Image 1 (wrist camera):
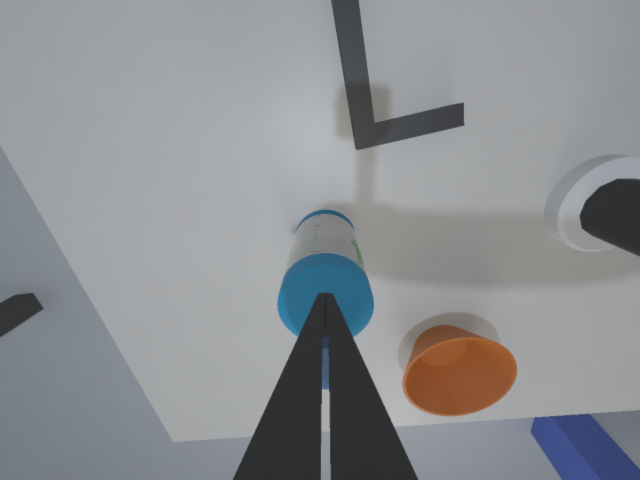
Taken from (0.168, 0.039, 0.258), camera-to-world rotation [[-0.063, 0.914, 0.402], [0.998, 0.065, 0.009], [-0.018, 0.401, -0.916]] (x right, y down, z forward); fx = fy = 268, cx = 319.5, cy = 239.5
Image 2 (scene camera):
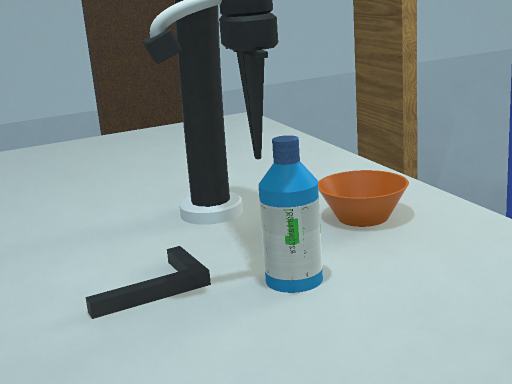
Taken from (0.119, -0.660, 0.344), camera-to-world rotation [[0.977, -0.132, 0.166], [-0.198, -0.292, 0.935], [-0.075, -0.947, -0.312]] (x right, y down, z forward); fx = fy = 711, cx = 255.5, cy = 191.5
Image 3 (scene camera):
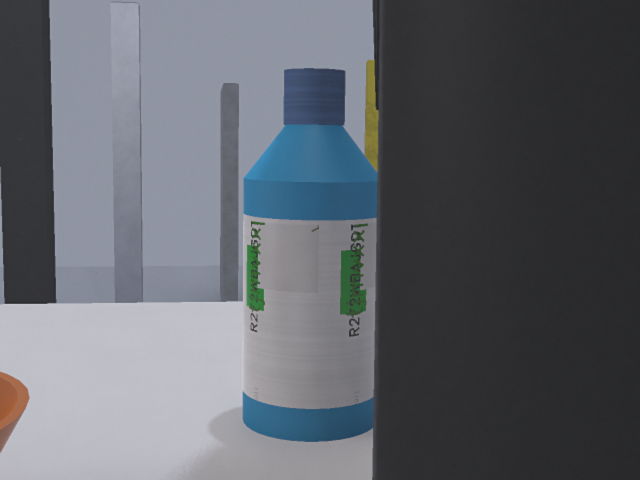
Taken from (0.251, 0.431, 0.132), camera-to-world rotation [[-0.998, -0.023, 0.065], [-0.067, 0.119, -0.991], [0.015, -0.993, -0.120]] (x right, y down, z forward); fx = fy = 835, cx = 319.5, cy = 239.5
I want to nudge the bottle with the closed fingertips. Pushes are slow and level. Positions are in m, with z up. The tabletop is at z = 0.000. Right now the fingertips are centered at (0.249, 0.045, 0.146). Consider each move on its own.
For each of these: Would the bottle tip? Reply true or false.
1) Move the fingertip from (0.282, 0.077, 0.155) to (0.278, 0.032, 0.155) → true
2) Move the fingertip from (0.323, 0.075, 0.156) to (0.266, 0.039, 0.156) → true
